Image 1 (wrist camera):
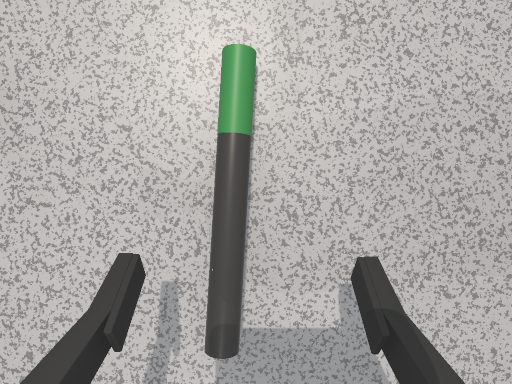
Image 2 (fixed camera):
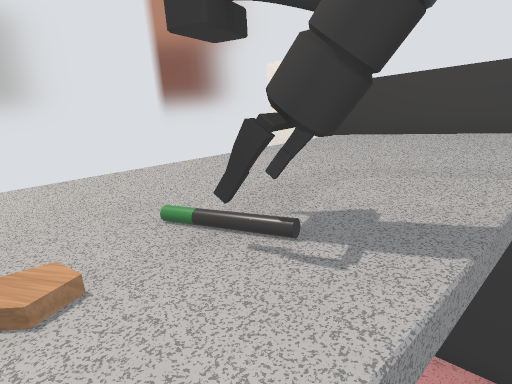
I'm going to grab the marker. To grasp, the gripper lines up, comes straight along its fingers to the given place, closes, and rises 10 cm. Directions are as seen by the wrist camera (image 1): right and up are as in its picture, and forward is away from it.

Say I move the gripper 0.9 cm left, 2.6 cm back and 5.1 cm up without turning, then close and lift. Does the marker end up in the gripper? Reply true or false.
false
